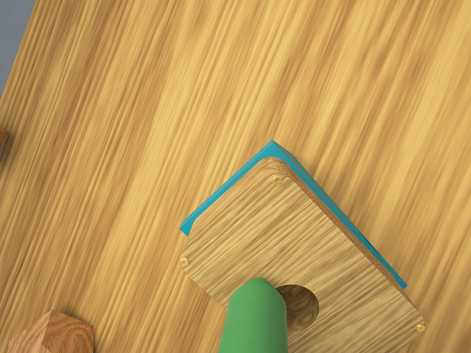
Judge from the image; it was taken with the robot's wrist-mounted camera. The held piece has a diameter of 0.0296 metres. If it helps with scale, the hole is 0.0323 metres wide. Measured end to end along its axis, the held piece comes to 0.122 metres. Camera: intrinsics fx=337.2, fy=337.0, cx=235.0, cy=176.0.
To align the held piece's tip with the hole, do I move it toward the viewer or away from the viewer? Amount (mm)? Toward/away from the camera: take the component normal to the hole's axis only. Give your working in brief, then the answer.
Tip at (259, 288), hole at (291, 308)
Gap along the axis ≈ 1.7 mm
Pushed straight in, it lands at (259, 286)
Its miss has a component of 25.2 px toward the viewer
Scale that way ≈ 1.5 px/mm
Offset = 25.2 / 1.5 = 16.8 mm
=> Away, 16.8 mm

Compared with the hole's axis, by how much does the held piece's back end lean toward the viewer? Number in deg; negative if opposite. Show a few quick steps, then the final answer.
If it were straight, the held piece would be seen about 35° from end-on
It's seen about 34° from end-on
Its back end leans 35 - 34 = 1° toward the viewer, so its tip points away from the viewer
=> 1

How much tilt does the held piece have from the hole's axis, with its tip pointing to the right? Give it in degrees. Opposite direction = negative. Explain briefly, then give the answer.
Tip at (259, 288)
30 mm back along its center line: (255, 325)
If it were straight, that would be at (261, 325)
The difference has a component of 5.1 px to the left
At about 2.09 px/mm, that's 5.1 / 2.09 = 2.4 mm
Its back end leans asin(2.4 / 30) = 5° that way, so its tip points to the right
=> 5

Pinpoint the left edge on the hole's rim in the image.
(263, 311)

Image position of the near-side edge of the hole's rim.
(288, 284)

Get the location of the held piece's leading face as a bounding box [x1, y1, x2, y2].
[247, 277, 271, 298]

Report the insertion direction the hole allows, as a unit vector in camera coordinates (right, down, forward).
[0.04, -0.28, 0.96]

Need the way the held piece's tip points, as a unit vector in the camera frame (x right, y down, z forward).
[0.12, -0.27, 0.95]

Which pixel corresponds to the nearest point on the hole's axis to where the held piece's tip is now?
(291, 310)
